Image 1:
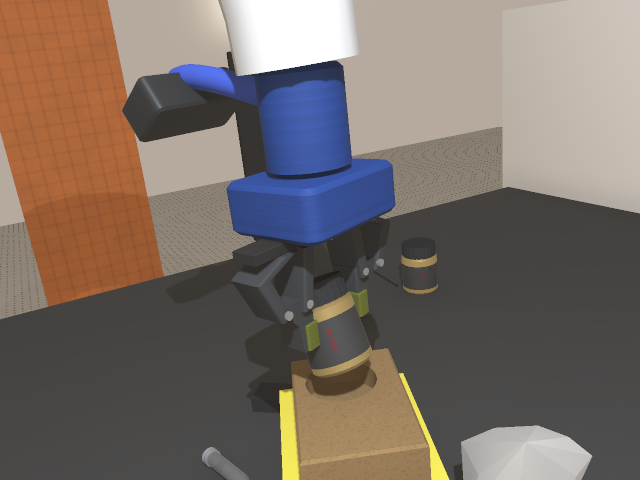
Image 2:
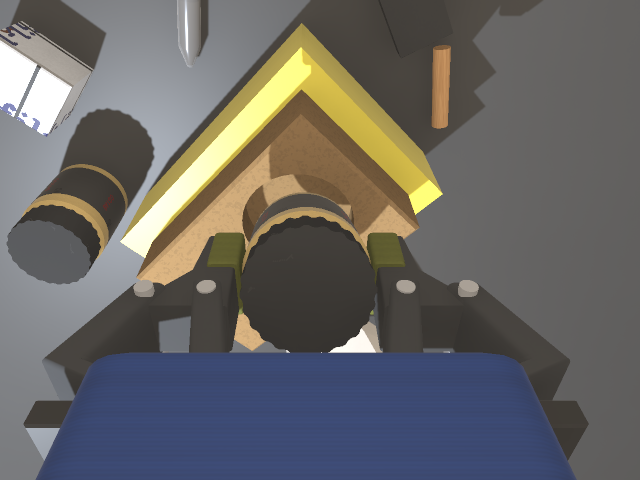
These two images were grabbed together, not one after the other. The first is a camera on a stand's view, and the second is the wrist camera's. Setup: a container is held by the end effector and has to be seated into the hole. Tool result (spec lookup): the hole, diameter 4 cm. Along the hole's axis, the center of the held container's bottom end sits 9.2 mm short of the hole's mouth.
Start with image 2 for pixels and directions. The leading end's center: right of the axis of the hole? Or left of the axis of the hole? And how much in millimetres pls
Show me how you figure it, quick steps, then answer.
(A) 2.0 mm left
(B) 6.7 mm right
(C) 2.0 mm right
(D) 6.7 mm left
Leading end at (303, 242), hole at (298, 224)
Gap along the axis ≈ 9.2 mm
Pushed straight in, it lands at (303, 227)
Its miss has a component of 5.7 px right
Scale that way ≈ 2.79 px/mm
Offset = 5.7 / 2.79 = 2.0 mm
=> C
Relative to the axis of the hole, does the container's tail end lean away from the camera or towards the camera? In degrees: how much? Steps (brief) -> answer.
Leading end at (303, 242)
30 mm back along its center line: (306, 268)
If it were straight, that would be at (303, 301)
The difference has a component of 28.9 px towards the camera
At about 2.65 px/mm, that's 28.9 / 2.65 = 10.9 mm
Its tail end leans asin(10.9 / 30) = 21° that way, so its leading end points away from the camera
=> Towards, 21°
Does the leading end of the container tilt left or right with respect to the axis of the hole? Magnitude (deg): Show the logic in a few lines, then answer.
Leading end at (303, 242)
30 mm back along its center line: (306, 268)
If it were straight, that would be at (303, 301)
The difference has a component of 2.2 px right
At about 3.48 px/mm, that's 2.2 / 3.48 = 0.6 mm
Its tail end leans asin(0.6 / 30) = 1° that way, so its leading end points left
=> Left, 1°
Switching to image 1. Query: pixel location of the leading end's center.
(343, 364)
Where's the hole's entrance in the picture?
(341, 380)
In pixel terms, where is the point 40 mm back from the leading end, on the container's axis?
(318, 297)
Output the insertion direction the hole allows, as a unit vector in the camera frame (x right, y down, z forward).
[0.10, 0.94, 0.31]
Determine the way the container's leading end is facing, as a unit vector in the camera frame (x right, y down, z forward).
[0.35, 0.93, 0.04]
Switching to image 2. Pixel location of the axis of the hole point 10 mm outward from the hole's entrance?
(297, 240)
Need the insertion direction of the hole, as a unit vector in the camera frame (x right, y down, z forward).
[0.00, -0.58, 0.81]
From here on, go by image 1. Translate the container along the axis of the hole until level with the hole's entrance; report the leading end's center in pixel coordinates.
(345, 379)
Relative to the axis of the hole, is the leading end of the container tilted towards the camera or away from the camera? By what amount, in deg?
Towards, 16°
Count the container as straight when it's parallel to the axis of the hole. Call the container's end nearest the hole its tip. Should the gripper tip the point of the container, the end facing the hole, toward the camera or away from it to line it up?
Away from it
